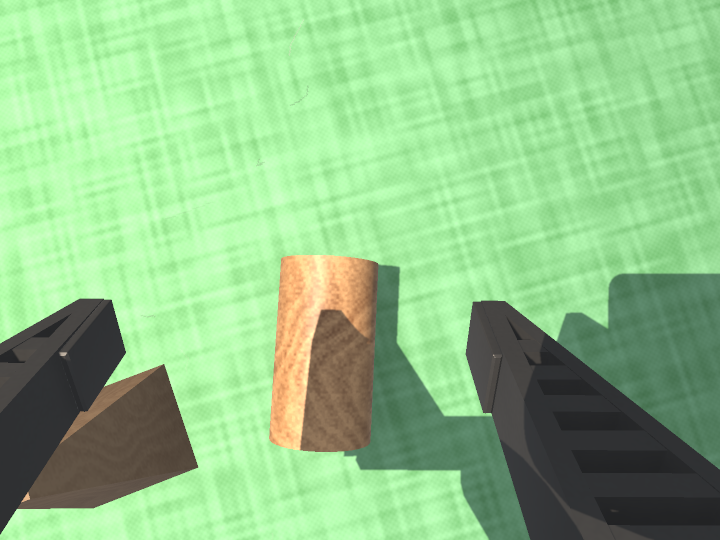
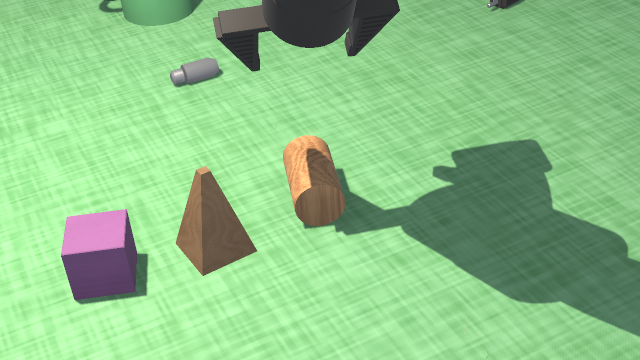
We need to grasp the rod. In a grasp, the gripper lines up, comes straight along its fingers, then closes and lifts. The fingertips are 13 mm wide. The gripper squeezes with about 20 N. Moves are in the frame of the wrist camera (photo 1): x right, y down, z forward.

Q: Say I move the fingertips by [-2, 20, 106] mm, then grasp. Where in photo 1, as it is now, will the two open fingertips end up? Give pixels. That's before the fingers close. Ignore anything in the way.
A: [240, 346] and [407, 346]

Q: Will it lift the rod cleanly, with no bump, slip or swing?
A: Yes

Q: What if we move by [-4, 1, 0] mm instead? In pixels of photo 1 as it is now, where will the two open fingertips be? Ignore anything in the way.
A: [98, 329] and [446, 331]

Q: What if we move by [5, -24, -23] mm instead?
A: [77, 185] and [535, 188]

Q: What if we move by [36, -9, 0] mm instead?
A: [302, 281] and [650, 283]

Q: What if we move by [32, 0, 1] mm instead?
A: [284, 325] and [627, 327]
